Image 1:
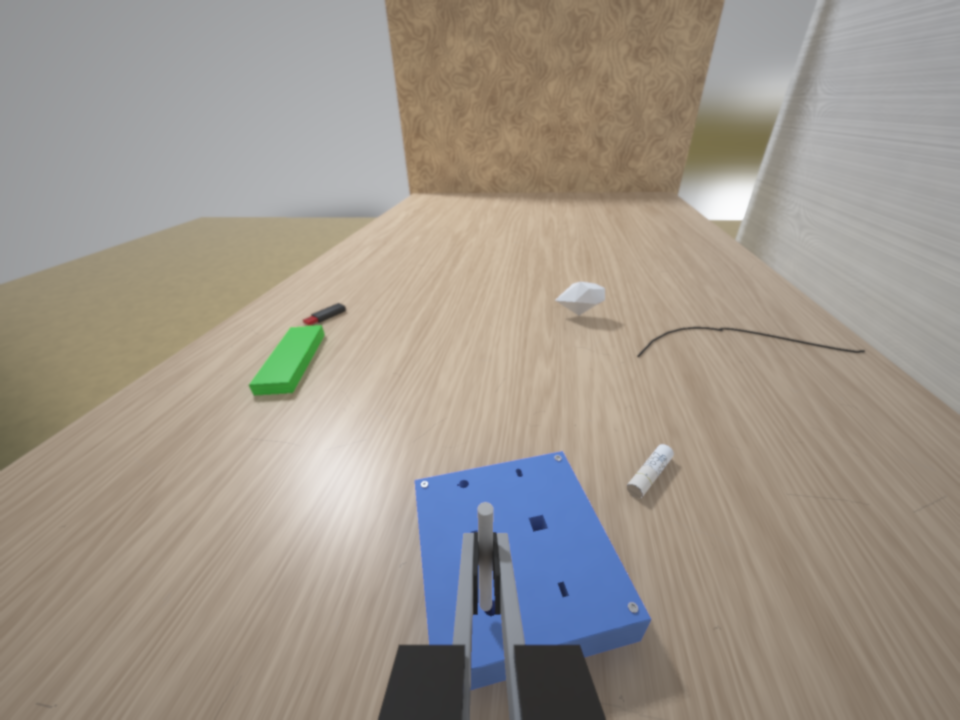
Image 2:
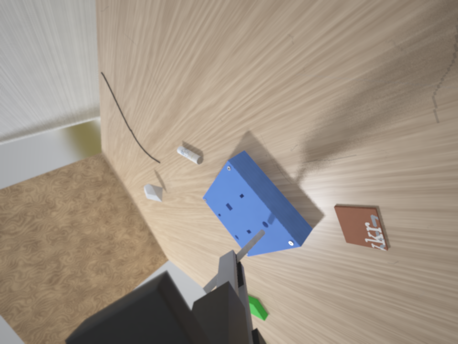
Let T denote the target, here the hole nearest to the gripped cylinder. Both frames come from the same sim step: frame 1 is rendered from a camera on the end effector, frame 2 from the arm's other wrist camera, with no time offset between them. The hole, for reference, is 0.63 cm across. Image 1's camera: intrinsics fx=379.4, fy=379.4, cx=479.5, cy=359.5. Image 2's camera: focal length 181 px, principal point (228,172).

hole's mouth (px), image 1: (491,607)
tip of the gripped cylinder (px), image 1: (485,604)
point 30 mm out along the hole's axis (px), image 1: (489,572)
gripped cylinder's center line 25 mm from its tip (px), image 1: (485,573)
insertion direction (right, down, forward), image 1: [0.03, 0.83, 0.56]
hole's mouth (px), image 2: (265,224)
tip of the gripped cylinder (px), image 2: (263,231)
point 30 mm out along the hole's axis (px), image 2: (243,247)
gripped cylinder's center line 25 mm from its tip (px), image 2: (244,251)
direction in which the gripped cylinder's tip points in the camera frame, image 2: [0.71, -0.44, 0.56]
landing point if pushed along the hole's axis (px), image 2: (267,226)
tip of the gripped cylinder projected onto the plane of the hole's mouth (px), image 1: (486,612)
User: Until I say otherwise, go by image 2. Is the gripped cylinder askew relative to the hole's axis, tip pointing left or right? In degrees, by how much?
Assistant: 1 degree right
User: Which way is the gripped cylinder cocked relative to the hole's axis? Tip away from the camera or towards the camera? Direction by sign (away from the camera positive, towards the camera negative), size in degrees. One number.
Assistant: 0
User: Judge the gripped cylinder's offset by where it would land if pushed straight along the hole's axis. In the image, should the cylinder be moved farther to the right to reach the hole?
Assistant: No
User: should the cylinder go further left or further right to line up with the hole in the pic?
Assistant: further left
